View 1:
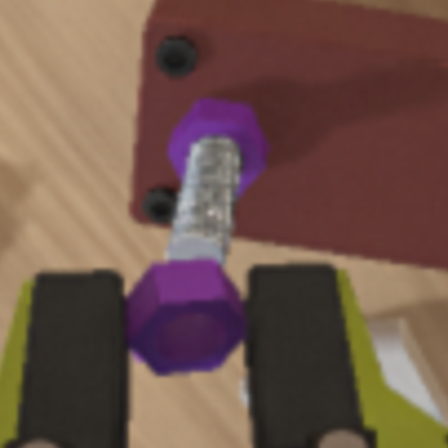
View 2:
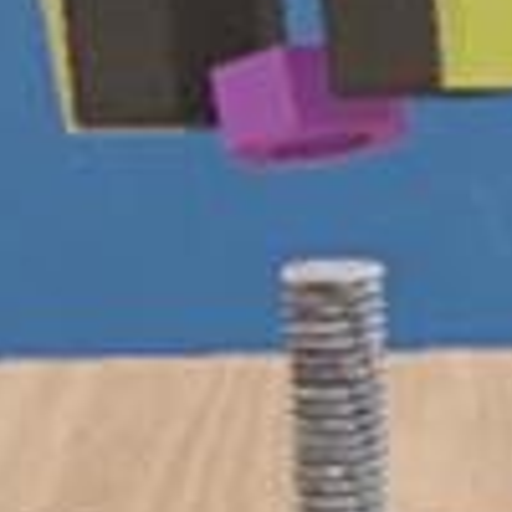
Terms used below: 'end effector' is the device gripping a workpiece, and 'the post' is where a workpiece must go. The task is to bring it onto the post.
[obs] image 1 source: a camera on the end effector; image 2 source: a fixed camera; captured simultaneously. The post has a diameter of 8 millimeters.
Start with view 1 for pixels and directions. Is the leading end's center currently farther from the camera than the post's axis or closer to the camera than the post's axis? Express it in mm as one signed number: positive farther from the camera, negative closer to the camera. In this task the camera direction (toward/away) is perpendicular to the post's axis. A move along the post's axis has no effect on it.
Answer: -1.6
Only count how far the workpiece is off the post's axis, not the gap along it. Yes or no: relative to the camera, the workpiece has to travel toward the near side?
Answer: No
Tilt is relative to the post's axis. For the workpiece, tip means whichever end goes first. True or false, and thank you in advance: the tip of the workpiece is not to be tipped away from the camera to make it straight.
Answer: False
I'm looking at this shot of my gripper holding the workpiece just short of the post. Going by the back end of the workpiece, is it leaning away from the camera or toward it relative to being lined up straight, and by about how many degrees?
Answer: Away from the camera, 6°
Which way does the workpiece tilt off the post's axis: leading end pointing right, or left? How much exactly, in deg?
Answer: Left, 18°
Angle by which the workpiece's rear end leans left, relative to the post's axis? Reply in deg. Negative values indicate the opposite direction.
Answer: -18
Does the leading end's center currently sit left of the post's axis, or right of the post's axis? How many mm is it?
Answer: Left, 1.0 mm
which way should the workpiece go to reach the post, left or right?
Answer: right
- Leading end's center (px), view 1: (180, 295)
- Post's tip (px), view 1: (196, 259)
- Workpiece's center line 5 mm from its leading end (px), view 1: (187, 326)
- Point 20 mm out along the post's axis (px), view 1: (174, 363)
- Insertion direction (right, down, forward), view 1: [0.12, -0.58, 0.81]
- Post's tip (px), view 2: (332, 267)
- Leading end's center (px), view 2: (320, 146)
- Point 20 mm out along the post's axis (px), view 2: (321, 14)
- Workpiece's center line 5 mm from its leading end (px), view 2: (308, 84)
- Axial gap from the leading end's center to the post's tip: 9.8 mm
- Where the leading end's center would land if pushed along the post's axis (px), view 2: (325, 270)
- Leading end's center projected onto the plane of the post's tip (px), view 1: (190, 248)
